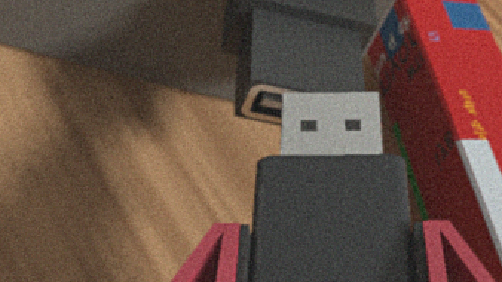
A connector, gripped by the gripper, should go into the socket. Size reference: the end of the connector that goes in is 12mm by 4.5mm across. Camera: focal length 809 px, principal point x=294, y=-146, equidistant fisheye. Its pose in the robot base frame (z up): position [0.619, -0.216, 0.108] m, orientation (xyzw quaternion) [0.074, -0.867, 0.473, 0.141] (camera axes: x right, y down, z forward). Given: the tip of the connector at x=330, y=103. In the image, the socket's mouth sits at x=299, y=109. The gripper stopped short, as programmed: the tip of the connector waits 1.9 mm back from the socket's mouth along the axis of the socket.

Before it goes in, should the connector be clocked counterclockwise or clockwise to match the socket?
clockwise
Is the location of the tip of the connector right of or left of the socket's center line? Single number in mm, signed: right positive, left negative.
4
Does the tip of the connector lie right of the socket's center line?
Yes
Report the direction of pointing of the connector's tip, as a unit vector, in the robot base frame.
[-0.04, -1.00, -0.03]
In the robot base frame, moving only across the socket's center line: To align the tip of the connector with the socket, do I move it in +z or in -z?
-z
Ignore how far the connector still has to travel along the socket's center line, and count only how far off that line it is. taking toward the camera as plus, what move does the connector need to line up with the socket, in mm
-4 mm
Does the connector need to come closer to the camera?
No.
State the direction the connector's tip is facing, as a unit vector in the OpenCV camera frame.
[0.03, -0.51, 0.86]
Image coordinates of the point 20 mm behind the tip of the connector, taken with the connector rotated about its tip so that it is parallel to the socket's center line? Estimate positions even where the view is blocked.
x=337, y=238
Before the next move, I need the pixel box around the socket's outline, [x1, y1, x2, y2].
[248, 88, 350, 129]
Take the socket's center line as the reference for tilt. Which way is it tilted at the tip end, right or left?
right
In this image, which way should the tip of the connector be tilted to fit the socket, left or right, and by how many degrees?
Left, 2 degrees
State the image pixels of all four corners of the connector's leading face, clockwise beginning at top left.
x=282, y=91, x=378, y=90, x=377, y=113, x=284, y=114
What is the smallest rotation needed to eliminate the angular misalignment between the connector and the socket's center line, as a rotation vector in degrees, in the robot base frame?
[-2, 0, 3]
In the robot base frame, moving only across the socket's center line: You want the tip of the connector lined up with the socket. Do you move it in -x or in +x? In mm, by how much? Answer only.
+x, 3 mm
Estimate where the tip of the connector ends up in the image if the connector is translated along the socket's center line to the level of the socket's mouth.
x=330, y=91
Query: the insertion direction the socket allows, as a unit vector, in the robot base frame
[0.00, -1.00, 0.00]
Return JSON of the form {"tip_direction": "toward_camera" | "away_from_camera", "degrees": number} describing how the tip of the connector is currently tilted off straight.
{"tip_direction": "away_from_camera", "degrees": 3}
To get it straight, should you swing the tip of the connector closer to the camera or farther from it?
closer
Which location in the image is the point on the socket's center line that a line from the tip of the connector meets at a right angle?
x=299, y=121
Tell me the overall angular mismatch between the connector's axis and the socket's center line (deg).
3°
